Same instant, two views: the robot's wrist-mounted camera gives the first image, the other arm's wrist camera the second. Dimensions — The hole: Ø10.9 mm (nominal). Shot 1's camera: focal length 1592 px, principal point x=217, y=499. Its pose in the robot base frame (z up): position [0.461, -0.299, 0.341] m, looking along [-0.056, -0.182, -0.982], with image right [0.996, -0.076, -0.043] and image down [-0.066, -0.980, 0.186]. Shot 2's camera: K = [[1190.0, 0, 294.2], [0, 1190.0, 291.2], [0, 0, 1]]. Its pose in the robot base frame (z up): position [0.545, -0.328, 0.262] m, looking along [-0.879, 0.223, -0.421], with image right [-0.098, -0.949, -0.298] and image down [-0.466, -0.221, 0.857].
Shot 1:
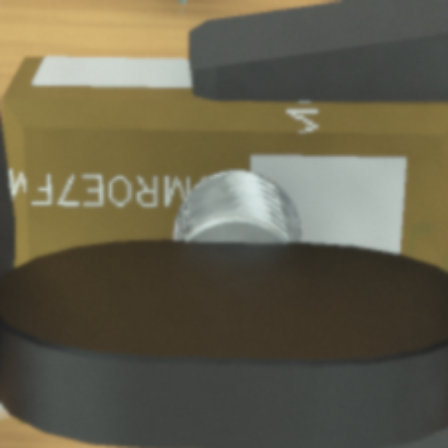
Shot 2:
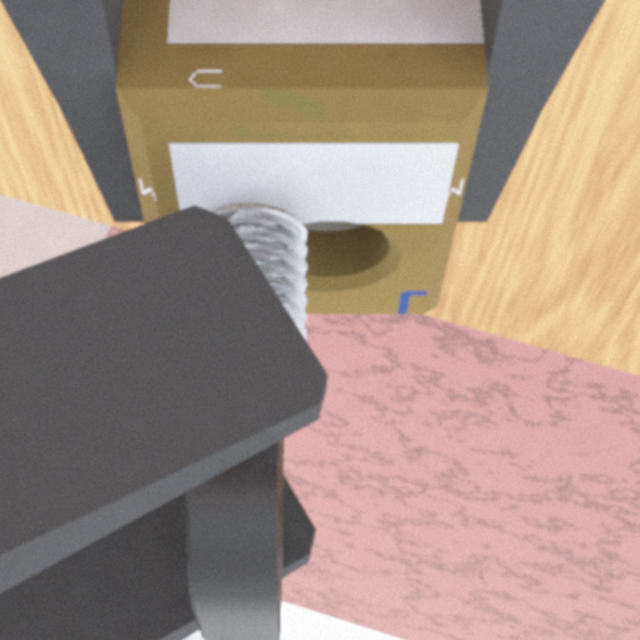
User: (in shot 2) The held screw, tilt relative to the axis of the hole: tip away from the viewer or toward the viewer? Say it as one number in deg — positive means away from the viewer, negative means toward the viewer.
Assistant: 0

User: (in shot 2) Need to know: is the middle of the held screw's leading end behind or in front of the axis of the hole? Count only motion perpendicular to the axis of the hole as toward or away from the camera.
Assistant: in front

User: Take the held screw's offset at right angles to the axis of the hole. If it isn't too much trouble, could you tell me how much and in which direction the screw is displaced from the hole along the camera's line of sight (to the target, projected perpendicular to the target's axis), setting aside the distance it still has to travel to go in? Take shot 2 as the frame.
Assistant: 5.1 mm toward the camera
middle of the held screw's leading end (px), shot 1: x=237, y=229
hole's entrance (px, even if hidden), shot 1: x=171, y=311
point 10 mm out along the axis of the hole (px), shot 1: x=166, y=359
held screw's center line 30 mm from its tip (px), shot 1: x=232, y=380
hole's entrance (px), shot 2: x=329, y=258
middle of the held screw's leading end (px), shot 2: x=250, y=230
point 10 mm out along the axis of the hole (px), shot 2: x=331, y=358
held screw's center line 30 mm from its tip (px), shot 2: x=239, y=575
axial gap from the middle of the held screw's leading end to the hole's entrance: 0.2 mm
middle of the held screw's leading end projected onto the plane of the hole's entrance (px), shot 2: x=250, y=228
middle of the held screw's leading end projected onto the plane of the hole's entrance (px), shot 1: x=237, y=228

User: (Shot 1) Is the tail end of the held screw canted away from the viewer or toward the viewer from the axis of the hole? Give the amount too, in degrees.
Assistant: toward, 1°
